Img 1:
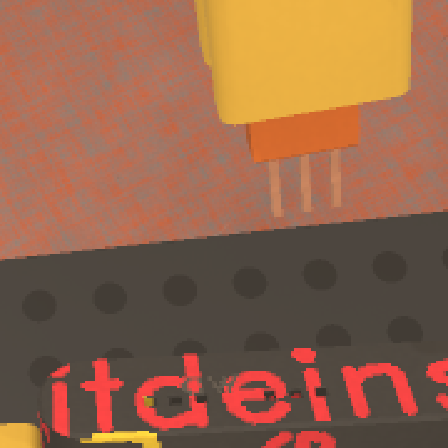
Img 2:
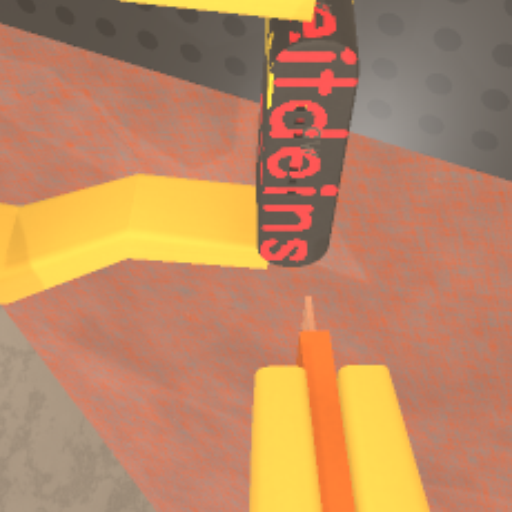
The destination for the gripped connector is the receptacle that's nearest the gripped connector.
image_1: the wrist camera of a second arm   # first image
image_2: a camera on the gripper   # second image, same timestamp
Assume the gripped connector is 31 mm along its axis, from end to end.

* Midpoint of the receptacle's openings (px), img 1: [295, 392]
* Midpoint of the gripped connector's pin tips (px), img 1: [306, 209]
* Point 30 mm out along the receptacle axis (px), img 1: [329, 135]
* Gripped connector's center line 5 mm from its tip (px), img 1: [303, 160]
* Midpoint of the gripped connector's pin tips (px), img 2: [306, 311]
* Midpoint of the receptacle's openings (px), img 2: [292, 181]
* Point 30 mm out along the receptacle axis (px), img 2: [300, 370]
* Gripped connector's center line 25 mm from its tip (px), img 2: [328, 484]
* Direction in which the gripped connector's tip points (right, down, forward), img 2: [0.00, -0.75, 0.67]
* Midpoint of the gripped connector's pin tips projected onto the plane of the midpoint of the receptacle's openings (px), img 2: [300, 178]
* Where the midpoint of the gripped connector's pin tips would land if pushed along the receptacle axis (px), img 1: [285, 386]
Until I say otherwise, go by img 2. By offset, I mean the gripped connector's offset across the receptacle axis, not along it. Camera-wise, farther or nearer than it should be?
Nearer
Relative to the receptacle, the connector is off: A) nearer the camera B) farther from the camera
A
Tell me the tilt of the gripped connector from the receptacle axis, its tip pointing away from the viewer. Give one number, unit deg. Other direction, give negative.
7.7
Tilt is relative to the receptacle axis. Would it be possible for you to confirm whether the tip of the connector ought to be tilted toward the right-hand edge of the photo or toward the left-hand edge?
It ought to be tilted toward the right-hand edge.
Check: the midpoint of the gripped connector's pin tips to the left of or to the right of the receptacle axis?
Right
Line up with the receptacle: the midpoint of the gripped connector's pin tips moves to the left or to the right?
Left
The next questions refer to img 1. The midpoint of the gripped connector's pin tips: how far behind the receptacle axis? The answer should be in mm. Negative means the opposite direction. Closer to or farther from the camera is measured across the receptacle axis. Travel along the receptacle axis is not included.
1
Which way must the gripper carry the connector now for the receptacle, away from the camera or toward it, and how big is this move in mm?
Toward the camera, 1 mm.
